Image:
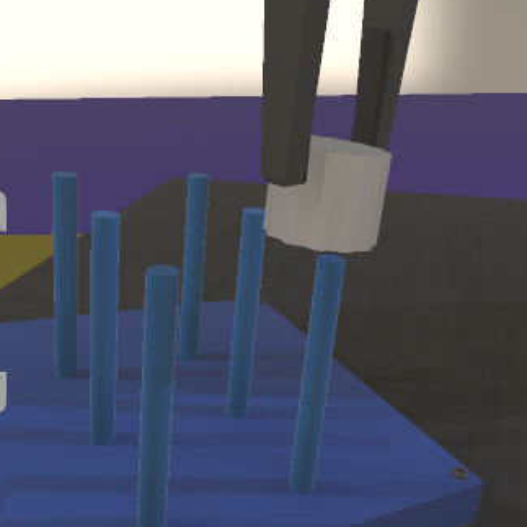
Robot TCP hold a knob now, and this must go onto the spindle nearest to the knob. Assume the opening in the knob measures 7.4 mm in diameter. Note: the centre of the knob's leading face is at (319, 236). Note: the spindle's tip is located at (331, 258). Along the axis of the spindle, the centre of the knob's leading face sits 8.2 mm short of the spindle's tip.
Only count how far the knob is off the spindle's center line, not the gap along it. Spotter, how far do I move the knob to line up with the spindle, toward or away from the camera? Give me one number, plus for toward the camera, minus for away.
-9.2 mm
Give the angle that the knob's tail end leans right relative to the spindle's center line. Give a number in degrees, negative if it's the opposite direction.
+1.1
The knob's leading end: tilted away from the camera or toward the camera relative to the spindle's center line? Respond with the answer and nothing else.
toward
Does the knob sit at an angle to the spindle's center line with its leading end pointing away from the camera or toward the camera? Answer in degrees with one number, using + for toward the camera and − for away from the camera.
+2.4
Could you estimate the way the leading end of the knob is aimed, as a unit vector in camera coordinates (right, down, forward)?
[-0.16, 0.93, 0.32]
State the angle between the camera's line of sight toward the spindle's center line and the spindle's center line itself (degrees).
72.1 deg
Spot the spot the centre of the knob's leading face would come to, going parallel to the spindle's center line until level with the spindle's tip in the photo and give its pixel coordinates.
(315, 268)
